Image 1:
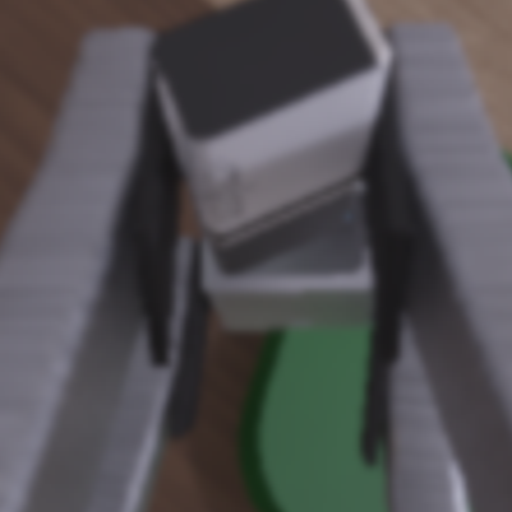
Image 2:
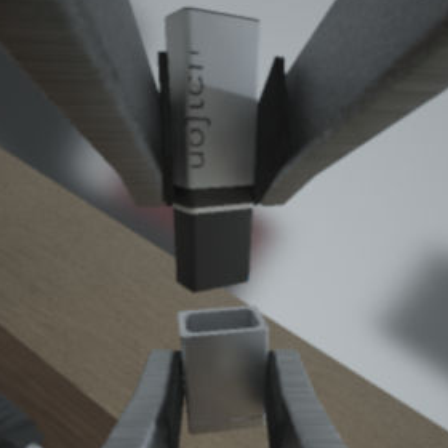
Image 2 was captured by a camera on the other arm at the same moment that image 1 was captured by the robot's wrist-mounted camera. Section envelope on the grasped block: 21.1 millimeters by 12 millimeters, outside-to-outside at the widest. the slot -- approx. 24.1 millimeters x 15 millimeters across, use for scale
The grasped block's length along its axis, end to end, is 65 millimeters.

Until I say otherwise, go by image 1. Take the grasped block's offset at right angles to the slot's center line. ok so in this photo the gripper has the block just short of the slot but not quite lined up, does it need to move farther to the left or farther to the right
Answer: farther to the right
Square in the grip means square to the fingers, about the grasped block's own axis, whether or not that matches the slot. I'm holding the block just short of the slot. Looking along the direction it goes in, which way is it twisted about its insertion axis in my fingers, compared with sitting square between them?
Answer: Counterclockwise
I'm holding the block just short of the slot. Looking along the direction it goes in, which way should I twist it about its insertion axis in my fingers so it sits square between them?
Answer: Clockwise
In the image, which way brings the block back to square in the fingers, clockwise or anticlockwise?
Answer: clockwise
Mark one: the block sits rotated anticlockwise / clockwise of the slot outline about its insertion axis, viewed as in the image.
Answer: anticlockwise
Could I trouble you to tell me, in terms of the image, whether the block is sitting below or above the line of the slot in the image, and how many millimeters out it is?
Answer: Below, 1 mm
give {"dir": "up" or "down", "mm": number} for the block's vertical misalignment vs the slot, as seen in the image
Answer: {"dir": "down", "mm": 1}
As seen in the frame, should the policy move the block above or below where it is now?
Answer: Above
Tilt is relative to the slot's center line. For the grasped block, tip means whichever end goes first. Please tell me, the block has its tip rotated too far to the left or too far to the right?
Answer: Too far to the left.
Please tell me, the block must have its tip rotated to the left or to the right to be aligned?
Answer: To the right.
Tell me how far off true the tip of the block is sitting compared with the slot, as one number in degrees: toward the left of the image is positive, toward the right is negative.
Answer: 2°
